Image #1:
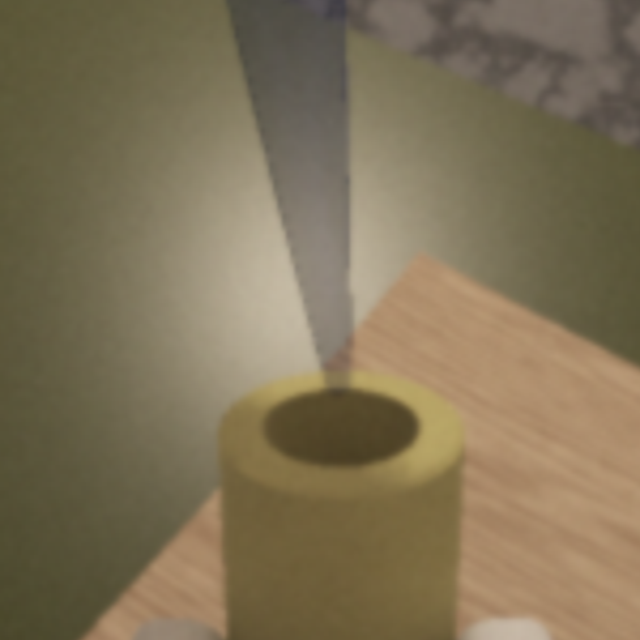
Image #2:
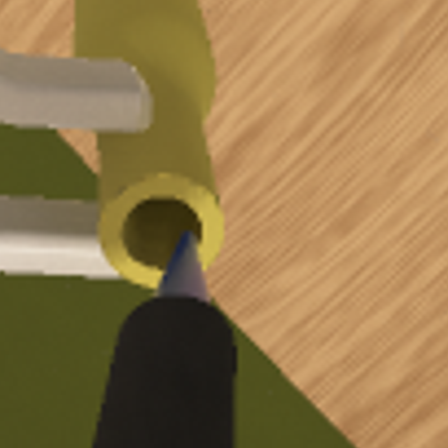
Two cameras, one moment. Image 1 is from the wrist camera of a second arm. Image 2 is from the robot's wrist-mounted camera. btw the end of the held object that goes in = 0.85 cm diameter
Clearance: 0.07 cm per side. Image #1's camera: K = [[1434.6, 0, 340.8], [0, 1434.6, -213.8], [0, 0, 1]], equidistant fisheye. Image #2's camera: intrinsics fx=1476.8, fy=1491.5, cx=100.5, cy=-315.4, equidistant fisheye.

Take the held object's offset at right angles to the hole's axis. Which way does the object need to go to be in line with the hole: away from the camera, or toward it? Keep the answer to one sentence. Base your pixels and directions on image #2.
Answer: It needs to go toward the camera.
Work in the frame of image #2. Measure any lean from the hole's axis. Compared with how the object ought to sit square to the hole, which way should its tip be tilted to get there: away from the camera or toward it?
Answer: Toward it
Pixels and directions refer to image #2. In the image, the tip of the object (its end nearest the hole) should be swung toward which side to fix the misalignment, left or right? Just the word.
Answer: left
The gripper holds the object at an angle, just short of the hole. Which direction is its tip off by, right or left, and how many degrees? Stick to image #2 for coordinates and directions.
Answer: Right, 4 degrees
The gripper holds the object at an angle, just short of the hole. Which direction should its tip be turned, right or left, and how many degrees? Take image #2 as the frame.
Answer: Left, 4 degrees
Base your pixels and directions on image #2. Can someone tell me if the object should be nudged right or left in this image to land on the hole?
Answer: It should be nudged left.
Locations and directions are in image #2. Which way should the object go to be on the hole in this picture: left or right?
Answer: left
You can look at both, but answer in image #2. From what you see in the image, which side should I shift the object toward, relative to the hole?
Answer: The left
